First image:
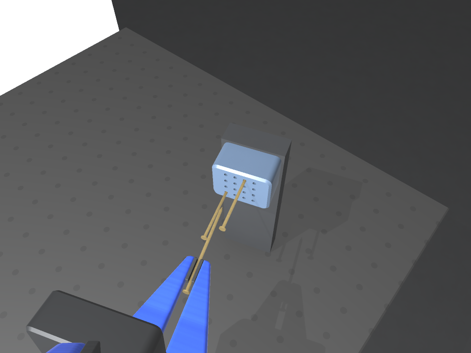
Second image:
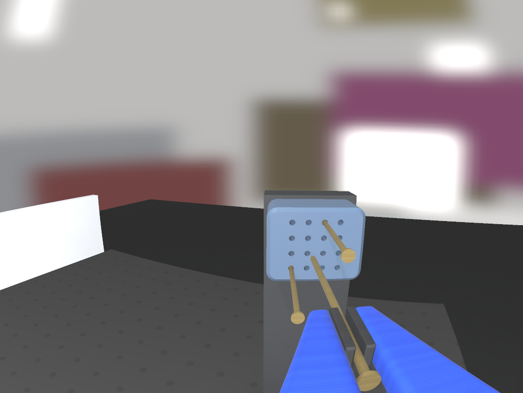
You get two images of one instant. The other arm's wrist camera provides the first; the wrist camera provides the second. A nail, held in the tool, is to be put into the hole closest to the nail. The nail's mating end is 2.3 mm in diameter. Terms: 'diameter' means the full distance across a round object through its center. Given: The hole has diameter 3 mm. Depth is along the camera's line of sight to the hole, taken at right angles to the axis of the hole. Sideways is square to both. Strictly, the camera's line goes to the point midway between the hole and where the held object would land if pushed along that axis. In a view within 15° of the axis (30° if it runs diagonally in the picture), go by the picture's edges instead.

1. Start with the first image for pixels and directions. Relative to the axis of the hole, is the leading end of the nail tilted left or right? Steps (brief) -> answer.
Leading end at (222, 207)
50 mm back along its center line: (198, 263)
If it were straight, that would be at (195, 262)
The difference has a component of 3.0 px right
At about 1.41 px/mm, that's 3.0 / 1.41 = 2.1 mm
Its rear end leans asin(2.1 / 50) = 2° that way, so its leading end points left
Final answer: Left

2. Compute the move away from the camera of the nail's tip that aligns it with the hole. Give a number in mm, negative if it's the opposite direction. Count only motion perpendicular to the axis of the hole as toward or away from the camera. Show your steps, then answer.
The first image: leading end at (222, 207), hole at (235, 183)
The second image: leading end at (311, 255), hole at (308, 238)
Let g be the gap along the axis, d the offset away from the first image's camera, and s the offset to the right in the first image
s ≈ -1.3 mm
In the first image it looks 20.8 mm out along the axis: 0.83 g + 0.56 d = 20.8
In the second image it looks -1.2 mm across the axis (right is positive): -0.61 d + 0.79 s = -1.2
Solving: g = 24.9 mm, d = 0.3 mm
Final answer: -0.3

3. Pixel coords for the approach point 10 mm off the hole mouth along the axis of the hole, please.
(230, 193)

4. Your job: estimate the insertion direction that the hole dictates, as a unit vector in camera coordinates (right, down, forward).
[0.36, -0.74, 0.57]

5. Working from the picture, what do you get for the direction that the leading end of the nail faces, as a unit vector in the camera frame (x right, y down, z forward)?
[0.32, -0.75, 0.57]

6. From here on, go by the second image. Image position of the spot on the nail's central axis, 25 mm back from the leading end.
(323, 281)

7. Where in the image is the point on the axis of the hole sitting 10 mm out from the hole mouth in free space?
(310, 244)

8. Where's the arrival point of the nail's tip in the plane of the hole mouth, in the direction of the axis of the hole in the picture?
(305, 238)

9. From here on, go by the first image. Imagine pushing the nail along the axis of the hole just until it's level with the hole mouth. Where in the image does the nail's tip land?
(233, 183)

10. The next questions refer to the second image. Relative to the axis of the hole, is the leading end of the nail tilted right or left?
Left

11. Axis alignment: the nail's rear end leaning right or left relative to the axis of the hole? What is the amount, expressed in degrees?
2° right
